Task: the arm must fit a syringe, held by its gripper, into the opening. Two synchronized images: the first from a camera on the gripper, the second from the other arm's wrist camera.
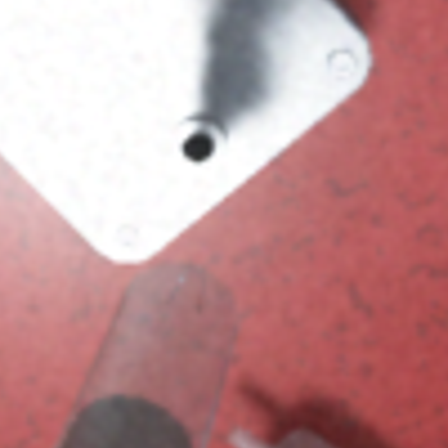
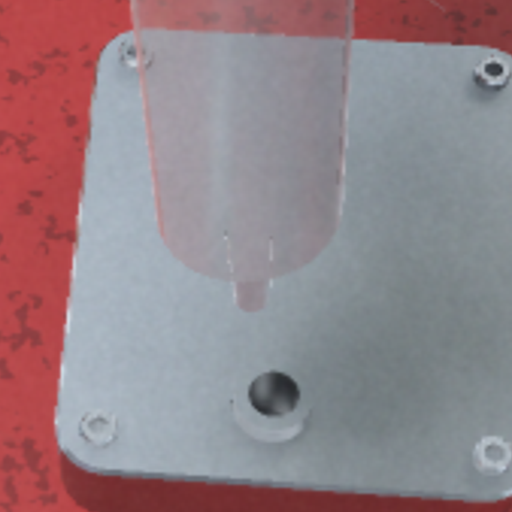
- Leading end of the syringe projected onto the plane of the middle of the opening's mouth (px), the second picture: (231, 434)
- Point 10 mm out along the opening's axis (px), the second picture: (283, 350)
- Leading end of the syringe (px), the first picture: (195, 274)

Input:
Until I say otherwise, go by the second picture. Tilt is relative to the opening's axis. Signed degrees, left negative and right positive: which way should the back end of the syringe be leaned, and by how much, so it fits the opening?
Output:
+7°

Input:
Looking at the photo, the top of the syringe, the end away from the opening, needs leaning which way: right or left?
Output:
right

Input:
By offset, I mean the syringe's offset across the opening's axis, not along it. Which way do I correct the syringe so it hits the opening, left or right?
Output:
right
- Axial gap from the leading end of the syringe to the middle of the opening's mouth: 28.6 mm
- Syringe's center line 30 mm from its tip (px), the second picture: (243, 44)

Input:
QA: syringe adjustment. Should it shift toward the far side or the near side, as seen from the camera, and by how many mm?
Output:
Far side, 6.1 mm
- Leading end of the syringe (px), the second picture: (251, 297)
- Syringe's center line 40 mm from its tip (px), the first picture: (135, 438)
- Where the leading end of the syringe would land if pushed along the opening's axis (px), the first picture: (199, 190)
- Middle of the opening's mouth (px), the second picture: (274, 394)
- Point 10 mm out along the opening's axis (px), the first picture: (196, 173)

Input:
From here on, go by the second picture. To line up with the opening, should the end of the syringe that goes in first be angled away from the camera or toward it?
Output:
away
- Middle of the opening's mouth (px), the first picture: (197, 148)

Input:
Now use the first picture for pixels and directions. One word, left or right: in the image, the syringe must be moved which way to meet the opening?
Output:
left

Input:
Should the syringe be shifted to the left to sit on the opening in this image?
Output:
Yes

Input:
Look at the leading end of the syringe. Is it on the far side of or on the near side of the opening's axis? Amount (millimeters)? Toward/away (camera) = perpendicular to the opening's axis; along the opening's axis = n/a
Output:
Far side, 7.3 mm
